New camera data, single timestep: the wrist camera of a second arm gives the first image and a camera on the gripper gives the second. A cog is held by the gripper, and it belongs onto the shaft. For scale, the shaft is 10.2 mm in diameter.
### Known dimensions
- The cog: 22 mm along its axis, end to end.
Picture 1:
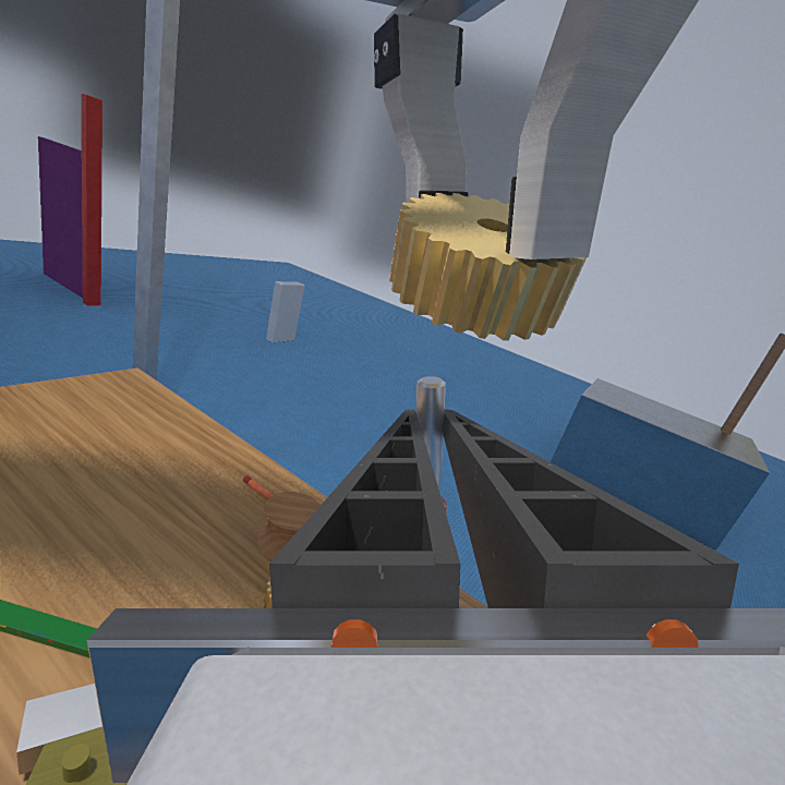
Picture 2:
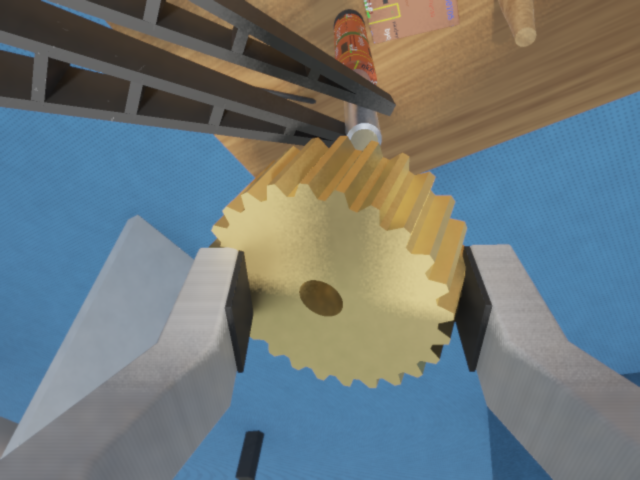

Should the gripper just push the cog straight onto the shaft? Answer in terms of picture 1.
No. Tilt the cog's rear end 11° left and 18° to the far side, pivoting on its leading end. Move the cog 13.2 mm left and 3.7 mm to the near side. Then slide it straight on.
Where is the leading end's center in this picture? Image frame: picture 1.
(474, 292)
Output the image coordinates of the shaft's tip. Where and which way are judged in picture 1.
(431, 380)
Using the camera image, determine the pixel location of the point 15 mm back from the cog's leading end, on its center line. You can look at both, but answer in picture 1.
(487, 248)
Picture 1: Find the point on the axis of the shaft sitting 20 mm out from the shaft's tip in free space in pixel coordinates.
(433, 324)
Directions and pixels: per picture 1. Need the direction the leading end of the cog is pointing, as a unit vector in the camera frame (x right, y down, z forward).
[-0.15, 0.75, 0.64]
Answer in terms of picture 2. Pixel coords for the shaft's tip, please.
(364, 141)
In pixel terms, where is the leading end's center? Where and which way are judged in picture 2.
(353, 241)
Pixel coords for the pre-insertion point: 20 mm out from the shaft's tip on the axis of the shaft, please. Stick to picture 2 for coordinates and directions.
(368, 175)
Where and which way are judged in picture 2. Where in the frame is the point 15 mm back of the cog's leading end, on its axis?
(332, 278)
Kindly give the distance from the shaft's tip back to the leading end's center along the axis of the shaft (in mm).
30.4
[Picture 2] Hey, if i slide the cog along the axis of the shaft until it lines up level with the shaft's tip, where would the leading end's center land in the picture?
(349, 182)
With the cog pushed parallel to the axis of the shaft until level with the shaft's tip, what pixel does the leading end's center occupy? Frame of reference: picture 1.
(468, 378)
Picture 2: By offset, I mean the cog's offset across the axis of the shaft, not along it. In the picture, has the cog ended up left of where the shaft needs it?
Yes
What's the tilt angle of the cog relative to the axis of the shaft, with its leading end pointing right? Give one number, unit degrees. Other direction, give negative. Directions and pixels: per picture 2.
+21
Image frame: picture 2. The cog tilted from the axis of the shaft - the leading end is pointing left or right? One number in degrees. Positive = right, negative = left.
+21
